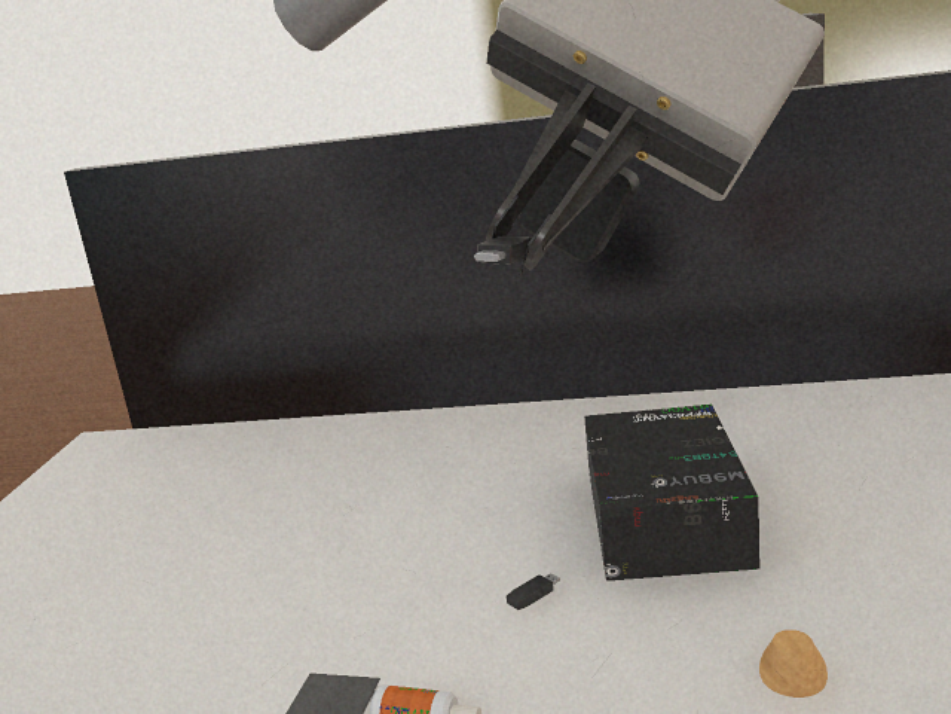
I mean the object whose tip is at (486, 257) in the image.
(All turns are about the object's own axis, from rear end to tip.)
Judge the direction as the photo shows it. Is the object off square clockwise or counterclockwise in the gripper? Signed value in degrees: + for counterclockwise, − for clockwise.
28
